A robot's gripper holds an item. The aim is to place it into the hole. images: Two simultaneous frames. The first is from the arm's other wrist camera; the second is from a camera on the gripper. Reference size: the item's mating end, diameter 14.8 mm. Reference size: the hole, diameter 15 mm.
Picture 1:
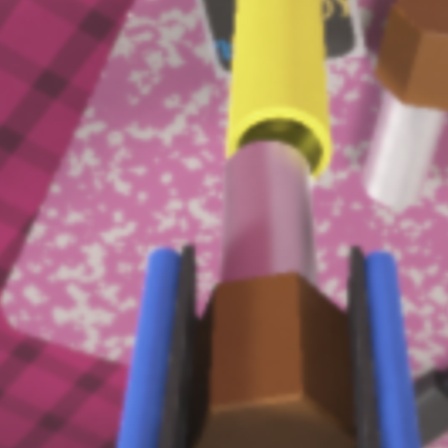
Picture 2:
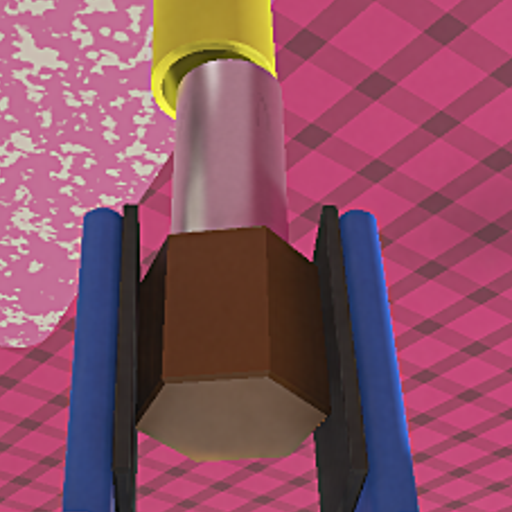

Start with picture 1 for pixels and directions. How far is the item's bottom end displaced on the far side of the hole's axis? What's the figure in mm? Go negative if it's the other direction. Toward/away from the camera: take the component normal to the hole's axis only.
2

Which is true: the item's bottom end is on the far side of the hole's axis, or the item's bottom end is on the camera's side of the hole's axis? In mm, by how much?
Far side, 2 mm

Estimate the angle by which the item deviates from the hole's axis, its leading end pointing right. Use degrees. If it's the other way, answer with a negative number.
-1

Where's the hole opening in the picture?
[279, 151]

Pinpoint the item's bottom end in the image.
[266, 171]

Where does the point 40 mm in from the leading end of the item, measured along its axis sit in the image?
[270, 378]

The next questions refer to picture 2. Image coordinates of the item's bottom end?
[229, 92]

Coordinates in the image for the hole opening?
[213, 87]

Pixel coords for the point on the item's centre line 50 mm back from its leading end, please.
[229, 414]

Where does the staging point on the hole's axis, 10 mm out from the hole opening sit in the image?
[214, 139]

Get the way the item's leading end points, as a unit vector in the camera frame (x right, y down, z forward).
[0.03, -0.77, 0.64]

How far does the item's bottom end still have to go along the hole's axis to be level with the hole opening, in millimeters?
3 mm

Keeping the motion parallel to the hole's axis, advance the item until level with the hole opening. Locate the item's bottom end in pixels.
[228, 78]

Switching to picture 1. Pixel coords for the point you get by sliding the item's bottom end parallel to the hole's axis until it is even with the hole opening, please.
[266, 160]
